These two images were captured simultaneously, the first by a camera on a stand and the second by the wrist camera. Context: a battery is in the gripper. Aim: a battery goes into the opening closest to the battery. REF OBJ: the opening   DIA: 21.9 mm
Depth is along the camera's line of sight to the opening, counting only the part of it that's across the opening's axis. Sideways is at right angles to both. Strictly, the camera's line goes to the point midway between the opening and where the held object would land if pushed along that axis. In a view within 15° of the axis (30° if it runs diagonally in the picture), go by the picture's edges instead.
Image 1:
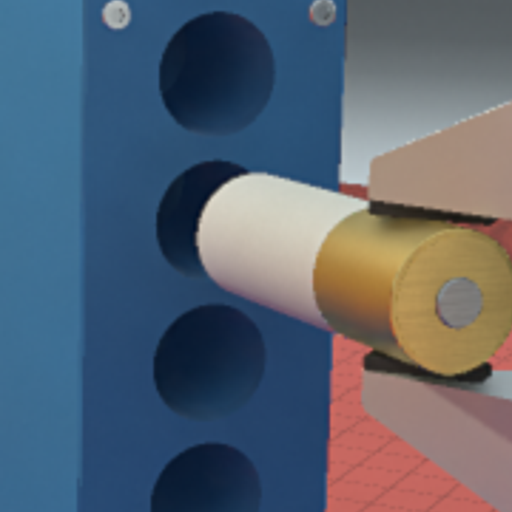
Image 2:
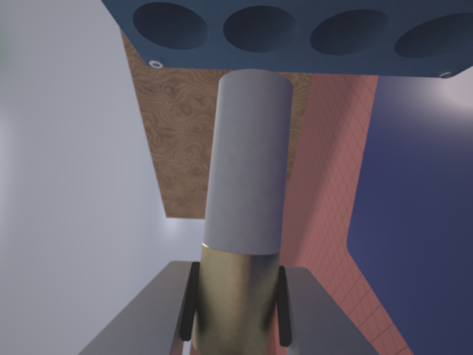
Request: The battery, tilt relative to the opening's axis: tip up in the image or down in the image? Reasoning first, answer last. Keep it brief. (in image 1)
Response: Tip at (254, 234)
50 mm back along its center line: (390, 280)
If it were straight, that would be at (388, 297)
The difference has a component of 16.7 px up in the image
At about 6.7 px/mm, that's 16.7 / 6.7 = 2.5 mm
Its tail end leans asin(2.5 / 50) = 3° that way, so its tip points down in the image
=> down
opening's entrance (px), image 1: (213, 221)
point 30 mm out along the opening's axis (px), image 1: (284, 254)
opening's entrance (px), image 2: (260, 32)
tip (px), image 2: (255, 85)
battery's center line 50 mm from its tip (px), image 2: (239, 264)
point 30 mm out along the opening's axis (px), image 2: (256, 132)
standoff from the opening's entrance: 16.5 mm
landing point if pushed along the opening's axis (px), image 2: (257, 31)
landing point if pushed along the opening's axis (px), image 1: (216, 217)
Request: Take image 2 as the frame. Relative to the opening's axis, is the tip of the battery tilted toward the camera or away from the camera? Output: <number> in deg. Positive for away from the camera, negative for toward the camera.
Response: 1
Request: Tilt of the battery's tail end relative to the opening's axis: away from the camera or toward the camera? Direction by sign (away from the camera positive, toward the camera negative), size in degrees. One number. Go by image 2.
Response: -1
